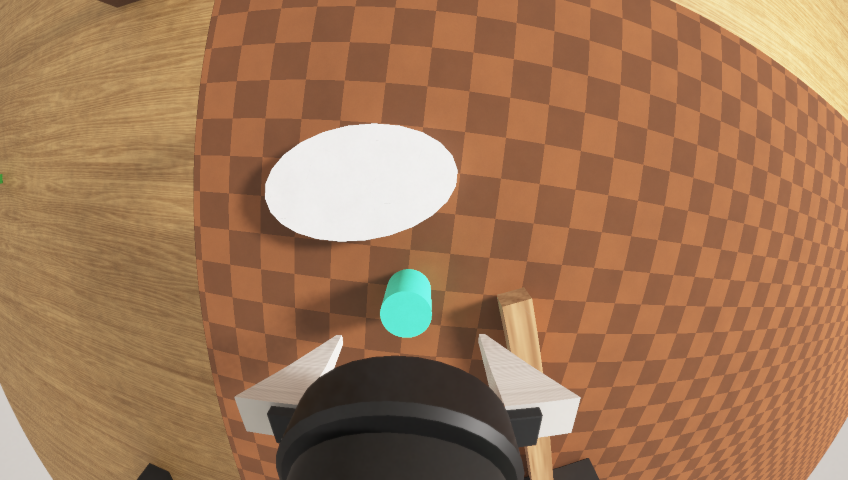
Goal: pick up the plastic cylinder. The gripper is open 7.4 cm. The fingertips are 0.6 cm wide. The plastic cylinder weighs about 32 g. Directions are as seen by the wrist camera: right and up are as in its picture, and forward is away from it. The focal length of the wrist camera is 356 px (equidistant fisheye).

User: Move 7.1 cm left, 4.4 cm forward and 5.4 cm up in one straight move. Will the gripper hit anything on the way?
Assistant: No.

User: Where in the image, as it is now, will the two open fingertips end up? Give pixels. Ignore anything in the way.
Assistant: (258, 240) and (359, 238)

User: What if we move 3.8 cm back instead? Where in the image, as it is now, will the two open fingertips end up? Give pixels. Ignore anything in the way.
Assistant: (323, 361) and (491, 361)

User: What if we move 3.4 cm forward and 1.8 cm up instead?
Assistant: (353, 296) and (471, 294)

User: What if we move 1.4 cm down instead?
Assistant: (343, 363) and (477, 362)

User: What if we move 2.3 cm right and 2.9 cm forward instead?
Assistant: (388, 327) and (507, 324)

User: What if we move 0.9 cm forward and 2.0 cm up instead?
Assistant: (344, 300) and (477, 299)

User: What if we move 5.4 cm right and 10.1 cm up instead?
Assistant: (441, 151) and (571, 153)

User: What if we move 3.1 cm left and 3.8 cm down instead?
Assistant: (295, 397) and (420, 402)

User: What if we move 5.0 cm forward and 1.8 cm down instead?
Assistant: (359, 344) and (467, 343)
